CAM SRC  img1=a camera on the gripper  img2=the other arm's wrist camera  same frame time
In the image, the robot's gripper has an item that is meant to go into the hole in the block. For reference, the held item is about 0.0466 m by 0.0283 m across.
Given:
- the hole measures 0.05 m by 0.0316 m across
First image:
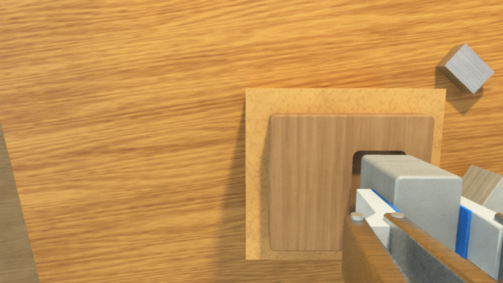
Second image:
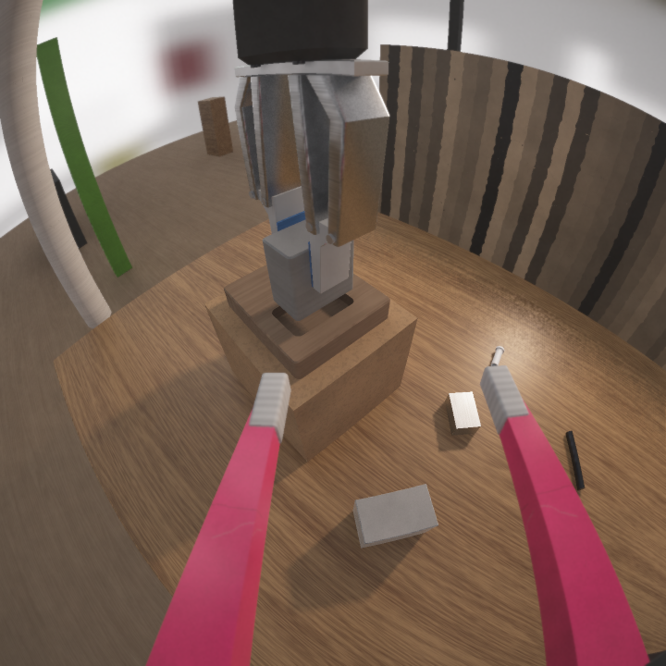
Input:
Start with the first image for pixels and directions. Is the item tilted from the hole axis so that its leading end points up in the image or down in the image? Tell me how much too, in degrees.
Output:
0.1 degrees down
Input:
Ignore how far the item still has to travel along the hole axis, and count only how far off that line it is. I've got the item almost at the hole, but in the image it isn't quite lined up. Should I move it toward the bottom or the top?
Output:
bottom
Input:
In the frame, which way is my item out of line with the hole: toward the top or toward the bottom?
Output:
top
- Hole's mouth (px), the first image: (377, 191)
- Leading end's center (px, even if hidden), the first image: (384, 195)
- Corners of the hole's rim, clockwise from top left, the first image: (353, 150), (407, 150), (401, 231), (349, 231)
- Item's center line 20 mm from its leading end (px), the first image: (399, 207)
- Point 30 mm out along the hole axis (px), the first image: (399, 210)
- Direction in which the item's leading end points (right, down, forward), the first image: [0.01, -0.16, 0.99]
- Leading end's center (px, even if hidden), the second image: (313, 294)
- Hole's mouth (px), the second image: (313, 306)
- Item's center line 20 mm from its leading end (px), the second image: (311, 270)
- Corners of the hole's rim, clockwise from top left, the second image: (269, 311), (326, 279), (356, 301), (297, 338)
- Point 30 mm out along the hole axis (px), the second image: (310, 271)
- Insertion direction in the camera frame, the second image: [0.02, 0.66, 0.75]
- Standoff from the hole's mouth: 10.1 mm
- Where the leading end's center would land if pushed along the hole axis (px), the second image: (314, 305)
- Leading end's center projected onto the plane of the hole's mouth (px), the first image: (377, 189)
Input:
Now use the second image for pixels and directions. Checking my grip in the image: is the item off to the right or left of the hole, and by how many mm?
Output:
Right, 1.0 mm
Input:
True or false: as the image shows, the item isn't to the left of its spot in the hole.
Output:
True
